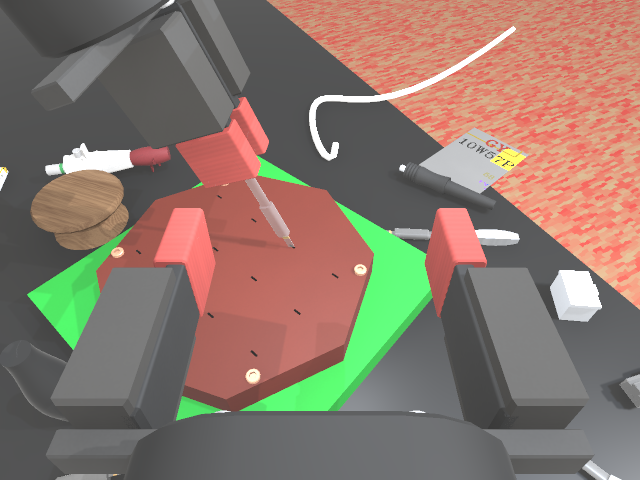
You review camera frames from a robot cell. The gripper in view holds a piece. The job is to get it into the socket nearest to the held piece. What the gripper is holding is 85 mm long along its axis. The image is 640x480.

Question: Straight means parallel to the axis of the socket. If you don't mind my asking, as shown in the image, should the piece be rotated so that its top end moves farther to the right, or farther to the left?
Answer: Its top end should move 19° farther to the right.

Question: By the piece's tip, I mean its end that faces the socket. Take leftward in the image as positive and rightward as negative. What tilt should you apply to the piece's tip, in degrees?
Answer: 19°

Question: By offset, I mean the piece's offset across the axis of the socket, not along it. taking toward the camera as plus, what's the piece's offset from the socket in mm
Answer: +1.1 mm

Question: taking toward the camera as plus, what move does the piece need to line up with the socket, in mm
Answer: -1.1 mm

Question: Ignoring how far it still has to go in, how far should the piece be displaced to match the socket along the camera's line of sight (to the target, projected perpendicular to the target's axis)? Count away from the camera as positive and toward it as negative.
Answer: +1.1 mm

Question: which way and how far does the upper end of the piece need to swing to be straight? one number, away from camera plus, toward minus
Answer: -5°

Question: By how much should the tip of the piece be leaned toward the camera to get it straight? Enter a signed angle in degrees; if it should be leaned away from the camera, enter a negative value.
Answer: -5°
